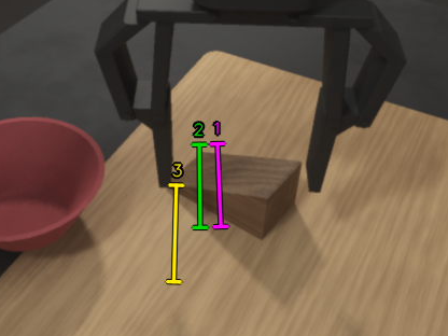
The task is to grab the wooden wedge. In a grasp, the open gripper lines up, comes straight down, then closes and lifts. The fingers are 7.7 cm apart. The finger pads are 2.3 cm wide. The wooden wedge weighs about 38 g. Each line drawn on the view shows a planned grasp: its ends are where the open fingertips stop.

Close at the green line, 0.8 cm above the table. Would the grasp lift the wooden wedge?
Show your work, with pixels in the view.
Open fingertips: [199, 144] and [200, 227]
Way in: clear.
The fingers overlap it by 1.5 cm from their tips.
They meet a corner or a slope.
That's too steep for friction to hold.
Answer: No
